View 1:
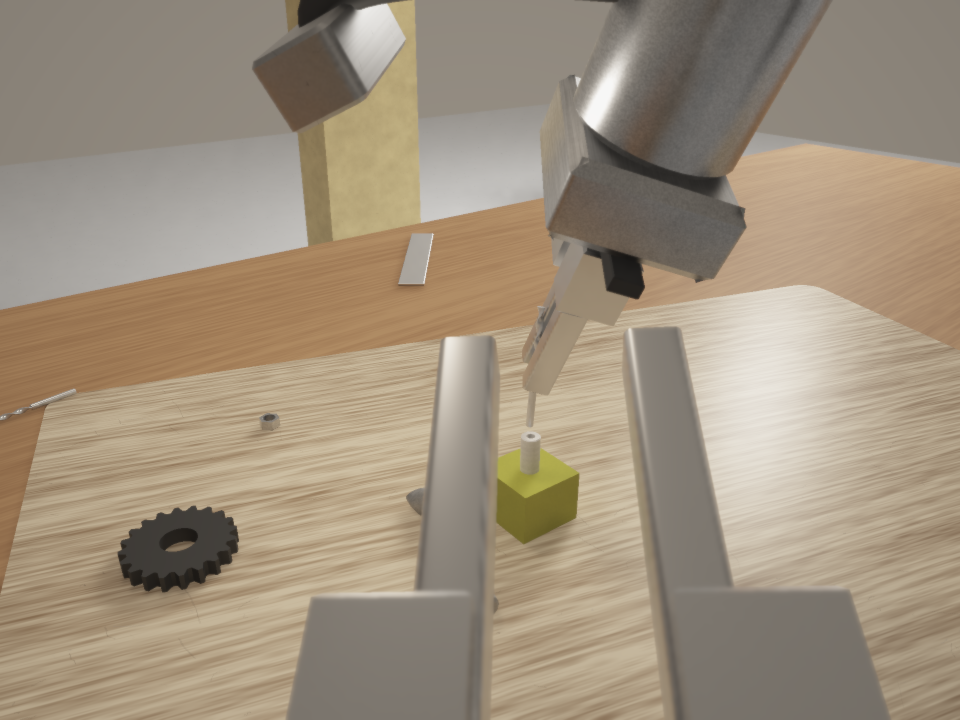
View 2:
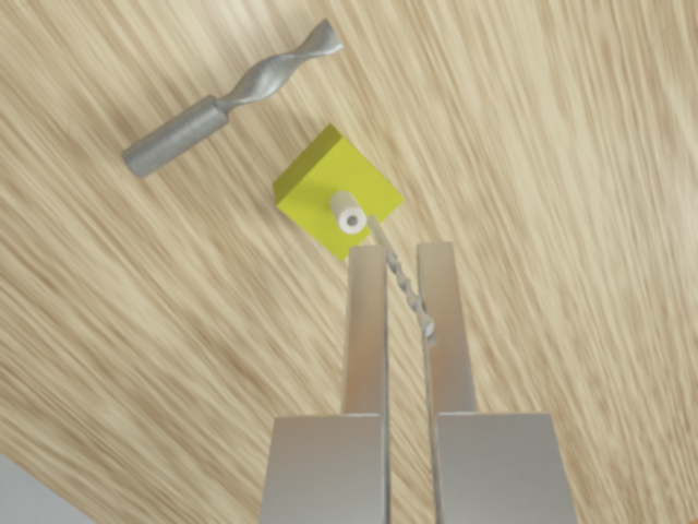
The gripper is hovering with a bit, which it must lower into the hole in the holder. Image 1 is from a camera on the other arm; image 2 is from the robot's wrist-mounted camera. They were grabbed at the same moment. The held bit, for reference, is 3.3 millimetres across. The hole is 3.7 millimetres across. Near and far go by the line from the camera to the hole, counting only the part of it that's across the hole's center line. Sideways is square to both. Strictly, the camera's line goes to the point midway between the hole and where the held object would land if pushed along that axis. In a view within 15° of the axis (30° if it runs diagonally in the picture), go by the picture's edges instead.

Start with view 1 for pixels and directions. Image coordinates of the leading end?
[529, 426]

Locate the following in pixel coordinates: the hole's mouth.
[530, 436]

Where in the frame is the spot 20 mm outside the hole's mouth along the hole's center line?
[532, 394]

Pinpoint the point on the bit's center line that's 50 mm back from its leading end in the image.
[539, 320]

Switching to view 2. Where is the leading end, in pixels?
[370, 219]

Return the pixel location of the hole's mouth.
[352, 221]

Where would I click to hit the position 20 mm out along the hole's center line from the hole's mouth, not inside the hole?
[367, 248]

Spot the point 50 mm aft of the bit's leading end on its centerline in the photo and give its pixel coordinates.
[421, 313]

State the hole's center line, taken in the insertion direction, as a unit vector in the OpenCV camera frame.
[-0.19, -0.44, 0.88]

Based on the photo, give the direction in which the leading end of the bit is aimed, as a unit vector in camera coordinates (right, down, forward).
[-0.18, -0.49, 0.86]

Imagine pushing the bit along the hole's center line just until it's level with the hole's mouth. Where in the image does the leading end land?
[369, 216]

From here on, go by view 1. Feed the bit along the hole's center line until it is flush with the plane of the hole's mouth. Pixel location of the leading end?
[529, 429]

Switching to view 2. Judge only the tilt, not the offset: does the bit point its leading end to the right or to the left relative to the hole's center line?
right

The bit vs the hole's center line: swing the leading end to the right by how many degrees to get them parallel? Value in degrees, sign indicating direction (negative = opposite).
-2.0

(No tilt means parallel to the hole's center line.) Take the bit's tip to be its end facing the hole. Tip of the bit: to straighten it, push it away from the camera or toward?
Away

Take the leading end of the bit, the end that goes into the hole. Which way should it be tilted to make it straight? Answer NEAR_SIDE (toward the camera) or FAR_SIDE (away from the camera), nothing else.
FAR_SIDE

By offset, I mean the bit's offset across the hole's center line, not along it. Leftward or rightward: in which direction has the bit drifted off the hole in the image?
Rightward

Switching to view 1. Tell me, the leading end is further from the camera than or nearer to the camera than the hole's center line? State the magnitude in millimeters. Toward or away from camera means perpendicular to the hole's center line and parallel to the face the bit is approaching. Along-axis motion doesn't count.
further, 5 mm

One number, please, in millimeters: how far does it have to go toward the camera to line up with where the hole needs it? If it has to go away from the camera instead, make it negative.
+5 mm
